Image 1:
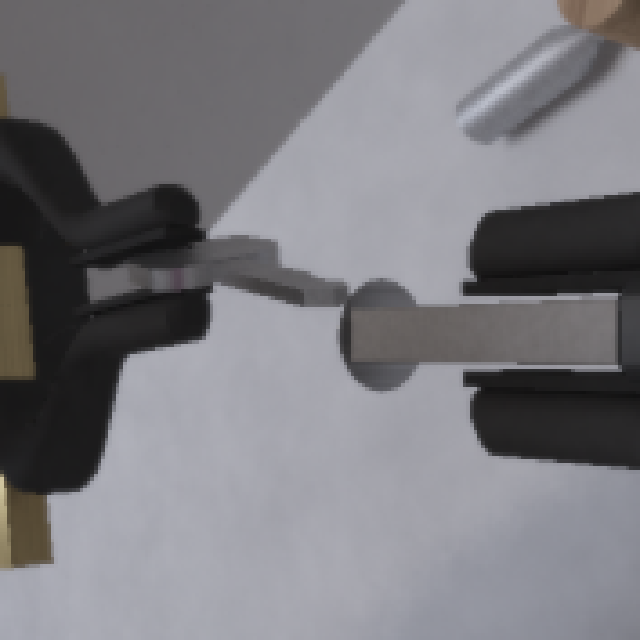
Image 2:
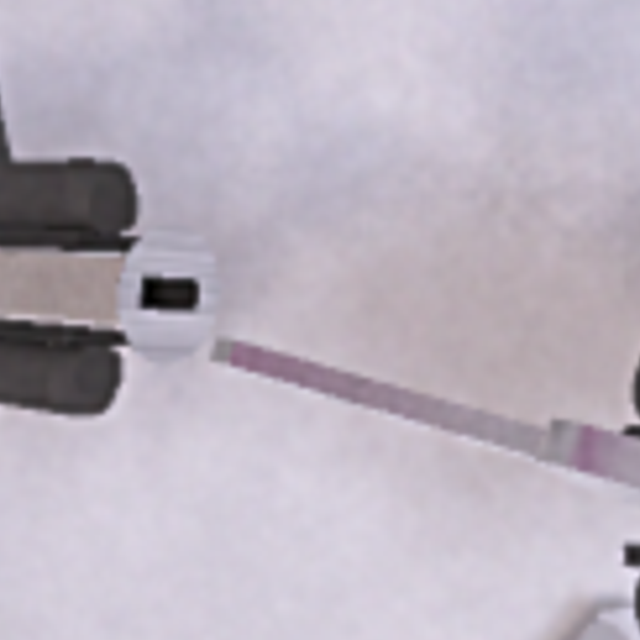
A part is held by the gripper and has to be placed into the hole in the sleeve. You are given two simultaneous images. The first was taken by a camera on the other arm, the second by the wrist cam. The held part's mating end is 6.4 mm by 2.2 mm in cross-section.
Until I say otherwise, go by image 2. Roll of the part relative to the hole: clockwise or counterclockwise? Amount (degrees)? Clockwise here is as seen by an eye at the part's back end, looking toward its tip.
clockwise, 13°
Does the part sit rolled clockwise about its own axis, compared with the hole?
yes
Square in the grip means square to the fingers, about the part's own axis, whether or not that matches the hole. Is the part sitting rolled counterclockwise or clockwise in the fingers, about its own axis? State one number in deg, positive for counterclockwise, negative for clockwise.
-9
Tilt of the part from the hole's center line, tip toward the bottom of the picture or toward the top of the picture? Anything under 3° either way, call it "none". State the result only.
up
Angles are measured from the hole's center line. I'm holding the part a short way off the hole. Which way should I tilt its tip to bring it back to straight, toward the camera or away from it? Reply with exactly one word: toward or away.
away
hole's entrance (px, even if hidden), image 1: (382, 335)
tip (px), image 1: (342, 296)
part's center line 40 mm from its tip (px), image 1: (200, 261)
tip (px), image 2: (217, 351)
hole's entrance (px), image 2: (169, 294)
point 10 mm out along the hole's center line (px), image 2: (256, 300)
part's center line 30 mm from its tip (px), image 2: (565, 453)
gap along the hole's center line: 6.2 mm
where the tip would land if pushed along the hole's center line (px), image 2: (165, 346)
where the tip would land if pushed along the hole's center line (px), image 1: (383, 293)
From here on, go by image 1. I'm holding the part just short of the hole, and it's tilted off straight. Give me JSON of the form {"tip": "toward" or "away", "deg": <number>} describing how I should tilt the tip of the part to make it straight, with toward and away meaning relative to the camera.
{"tip": "away", "deg": 13}
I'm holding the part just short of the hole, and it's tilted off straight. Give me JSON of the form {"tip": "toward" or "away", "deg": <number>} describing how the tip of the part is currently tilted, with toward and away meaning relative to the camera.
{"tip": "toward", "deg": 13}
